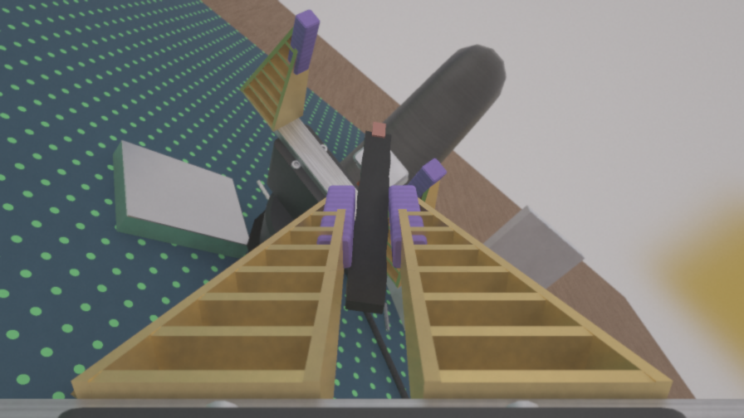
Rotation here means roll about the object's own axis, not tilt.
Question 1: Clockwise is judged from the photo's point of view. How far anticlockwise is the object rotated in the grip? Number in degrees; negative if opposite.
-8
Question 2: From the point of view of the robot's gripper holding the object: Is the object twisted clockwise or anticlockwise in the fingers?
clockwise
